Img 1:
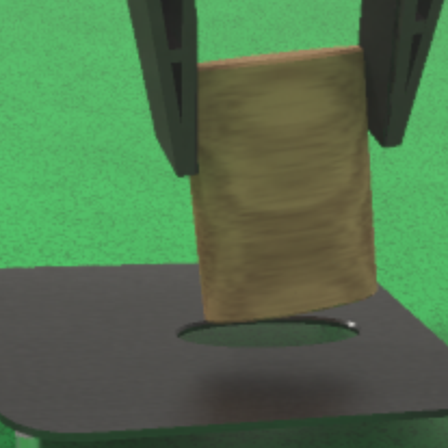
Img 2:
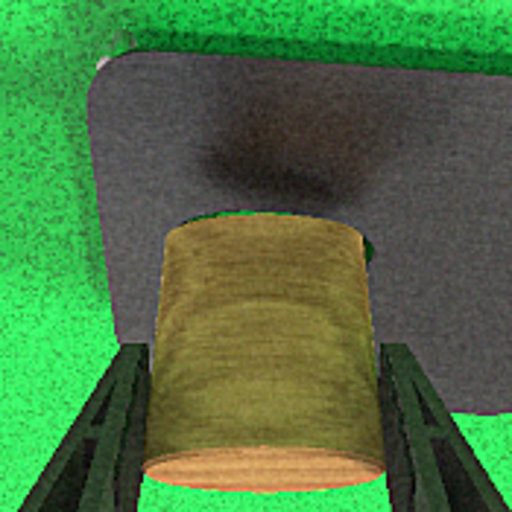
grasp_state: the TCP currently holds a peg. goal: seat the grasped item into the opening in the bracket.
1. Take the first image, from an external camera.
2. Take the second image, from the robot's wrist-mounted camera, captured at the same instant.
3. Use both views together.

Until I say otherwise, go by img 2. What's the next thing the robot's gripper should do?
Swing the peg's tail end 9° to the left and 6° nearer to the camera, pivoting on its leading end. Shift the peg 2.4 mm to the right and 10.6 mm further from the camera. Then slide it straight in.
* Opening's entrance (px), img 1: (270, 330)
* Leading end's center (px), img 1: (292, 307)
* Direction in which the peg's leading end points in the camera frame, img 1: [0.09, 0.93, 0.37]
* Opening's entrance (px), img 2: (273, 246)
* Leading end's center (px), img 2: (264, 236)
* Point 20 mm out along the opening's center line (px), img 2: (261, 307)
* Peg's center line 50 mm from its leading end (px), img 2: (264, 449)
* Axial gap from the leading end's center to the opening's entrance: 10.0 mm
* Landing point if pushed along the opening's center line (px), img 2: (270, 208)
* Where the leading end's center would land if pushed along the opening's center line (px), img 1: (288, 348)
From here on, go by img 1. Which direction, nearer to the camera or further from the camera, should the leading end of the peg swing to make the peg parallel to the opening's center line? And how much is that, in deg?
Further, 4°
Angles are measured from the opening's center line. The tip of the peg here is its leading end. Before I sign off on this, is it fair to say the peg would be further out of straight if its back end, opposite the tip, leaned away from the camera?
Yes
